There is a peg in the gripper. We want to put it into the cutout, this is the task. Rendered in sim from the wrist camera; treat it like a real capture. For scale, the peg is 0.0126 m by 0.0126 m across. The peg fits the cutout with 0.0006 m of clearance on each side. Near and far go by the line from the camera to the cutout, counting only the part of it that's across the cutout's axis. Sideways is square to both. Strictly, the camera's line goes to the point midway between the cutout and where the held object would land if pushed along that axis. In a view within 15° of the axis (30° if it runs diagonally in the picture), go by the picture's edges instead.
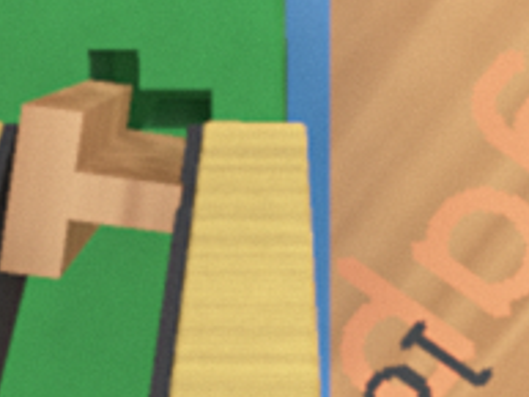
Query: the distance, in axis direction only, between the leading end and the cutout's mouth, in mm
10
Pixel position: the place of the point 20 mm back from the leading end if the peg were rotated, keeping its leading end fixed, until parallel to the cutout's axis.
(105, 211)
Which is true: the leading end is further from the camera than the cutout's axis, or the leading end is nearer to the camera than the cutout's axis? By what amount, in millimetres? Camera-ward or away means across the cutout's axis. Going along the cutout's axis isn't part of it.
2 mm further
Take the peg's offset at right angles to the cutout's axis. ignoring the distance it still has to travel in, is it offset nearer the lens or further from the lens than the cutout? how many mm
further from the lens, 2 mm
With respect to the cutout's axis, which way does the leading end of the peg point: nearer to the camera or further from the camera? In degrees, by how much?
9 deg further
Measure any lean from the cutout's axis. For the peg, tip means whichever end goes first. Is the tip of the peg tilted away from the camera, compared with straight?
Yes
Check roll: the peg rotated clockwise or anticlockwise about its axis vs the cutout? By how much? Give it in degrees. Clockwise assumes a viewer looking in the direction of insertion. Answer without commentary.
9 deg clockwise
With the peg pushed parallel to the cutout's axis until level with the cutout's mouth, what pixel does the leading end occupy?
(153, 125)
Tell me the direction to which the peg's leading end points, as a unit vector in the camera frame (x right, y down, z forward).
[-0.05, -0.01, 1.00]
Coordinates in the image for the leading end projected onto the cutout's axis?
(138, 130)
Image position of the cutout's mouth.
(151, 109)
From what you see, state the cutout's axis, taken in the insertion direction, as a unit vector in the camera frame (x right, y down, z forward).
[0.00, -0.17, 0.99]
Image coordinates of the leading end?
(140, 149)
